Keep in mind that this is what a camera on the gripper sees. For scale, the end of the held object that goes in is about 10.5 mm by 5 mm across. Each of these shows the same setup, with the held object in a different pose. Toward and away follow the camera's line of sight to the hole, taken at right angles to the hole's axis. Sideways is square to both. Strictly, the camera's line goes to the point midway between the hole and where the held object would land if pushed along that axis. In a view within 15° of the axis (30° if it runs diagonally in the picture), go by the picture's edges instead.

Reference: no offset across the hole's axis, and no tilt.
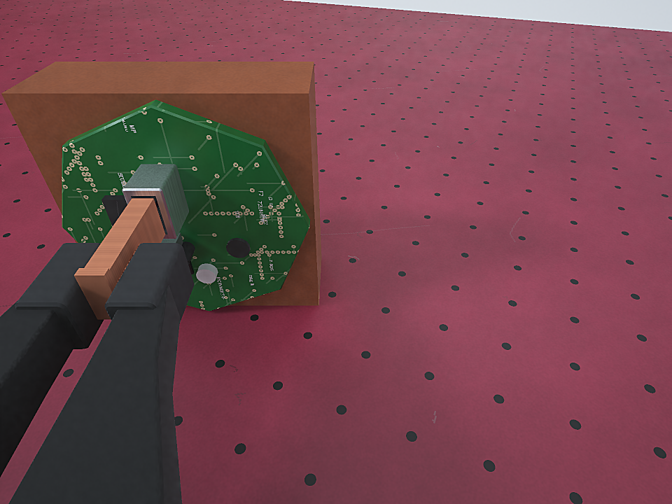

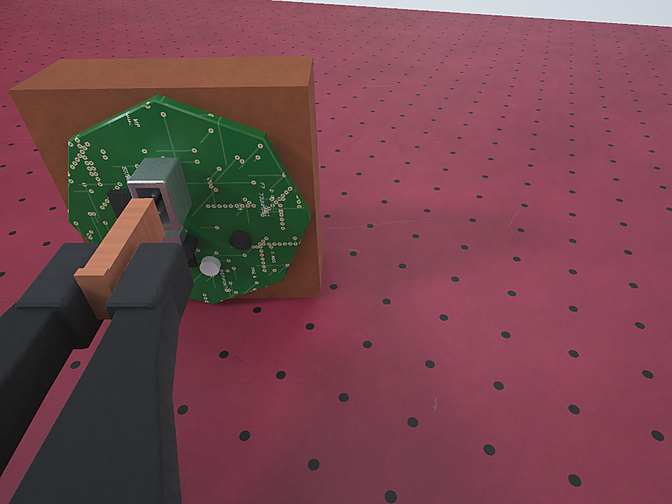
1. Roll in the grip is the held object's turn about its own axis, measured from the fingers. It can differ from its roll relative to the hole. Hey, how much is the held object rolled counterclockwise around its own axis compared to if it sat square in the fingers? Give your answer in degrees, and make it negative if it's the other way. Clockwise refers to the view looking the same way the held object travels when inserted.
0.7
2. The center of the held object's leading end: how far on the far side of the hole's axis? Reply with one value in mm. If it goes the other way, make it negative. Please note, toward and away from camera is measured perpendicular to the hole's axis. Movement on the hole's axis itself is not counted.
0

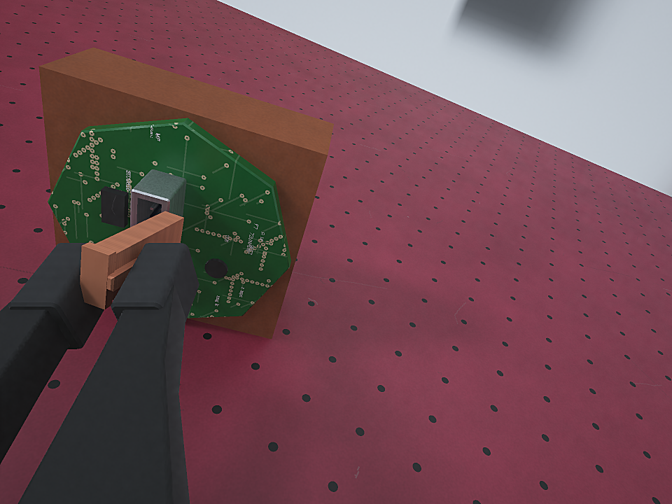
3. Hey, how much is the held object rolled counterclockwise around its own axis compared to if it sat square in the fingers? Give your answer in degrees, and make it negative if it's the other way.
-16.1

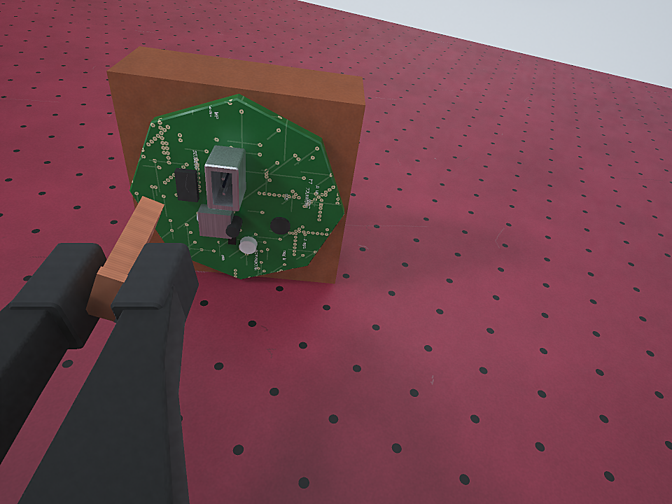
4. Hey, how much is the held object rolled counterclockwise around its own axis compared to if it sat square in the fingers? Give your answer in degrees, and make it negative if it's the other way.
-30.3

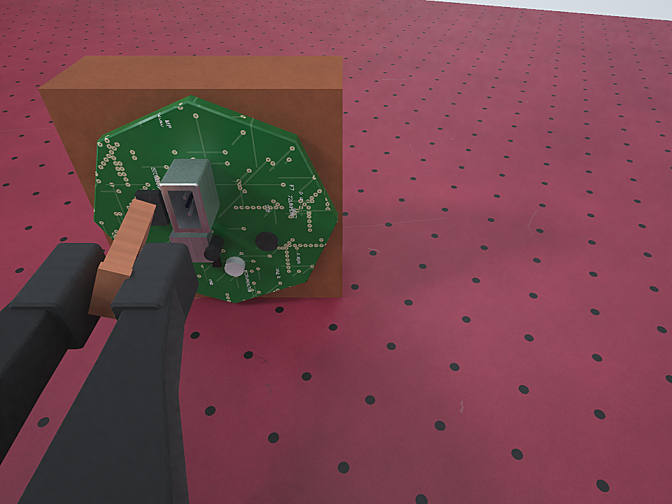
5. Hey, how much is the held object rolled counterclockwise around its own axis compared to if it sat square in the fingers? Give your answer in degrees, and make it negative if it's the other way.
-26.0
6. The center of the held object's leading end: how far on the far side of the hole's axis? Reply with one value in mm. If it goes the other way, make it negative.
7
